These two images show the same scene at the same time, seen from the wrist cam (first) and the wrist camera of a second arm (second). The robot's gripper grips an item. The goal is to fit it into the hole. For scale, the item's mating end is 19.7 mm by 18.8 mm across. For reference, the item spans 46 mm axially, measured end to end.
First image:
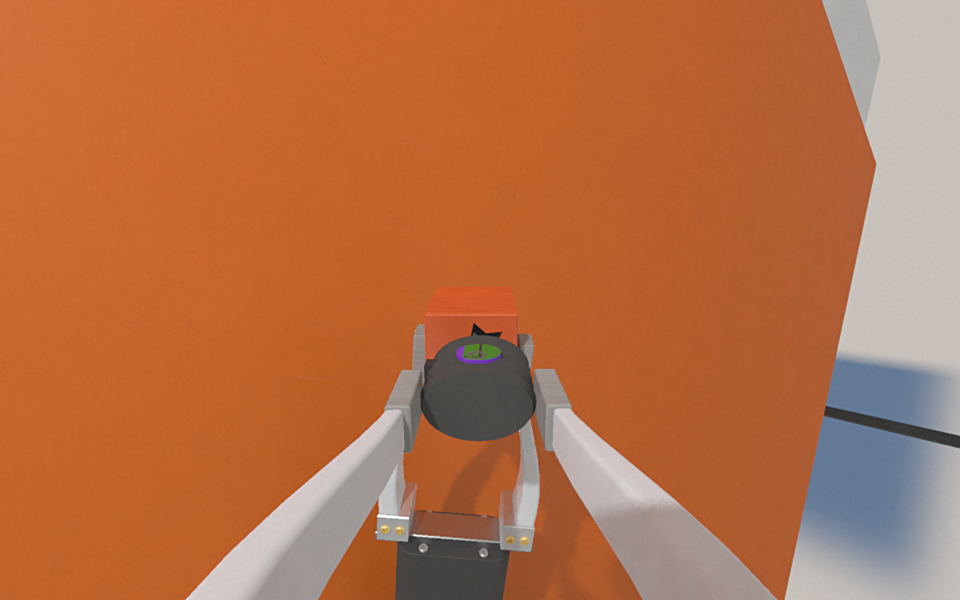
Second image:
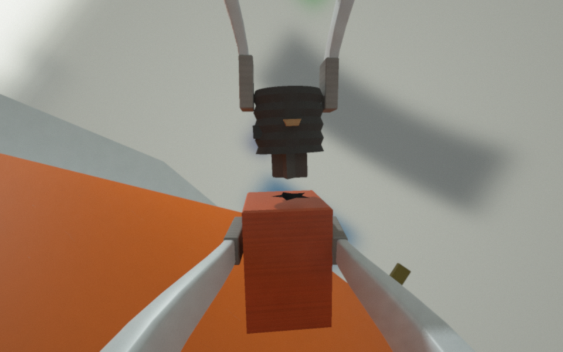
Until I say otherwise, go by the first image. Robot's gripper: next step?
It's lined up and straight, so push it straight in.
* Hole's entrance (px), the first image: (481, 345)
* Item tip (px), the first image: (481, 354)
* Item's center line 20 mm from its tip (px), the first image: (480, 373)
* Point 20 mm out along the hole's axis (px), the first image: (481, 362)
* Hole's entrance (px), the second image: (290, 195)
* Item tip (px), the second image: (290, 176)
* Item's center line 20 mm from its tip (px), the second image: (289, 140)
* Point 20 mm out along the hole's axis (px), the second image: (290, 160)
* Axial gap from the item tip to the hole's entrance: 10.9 mm
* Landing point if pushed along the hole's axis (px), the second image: (291, 195)
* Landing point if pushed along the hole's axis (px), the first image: (481, 345)
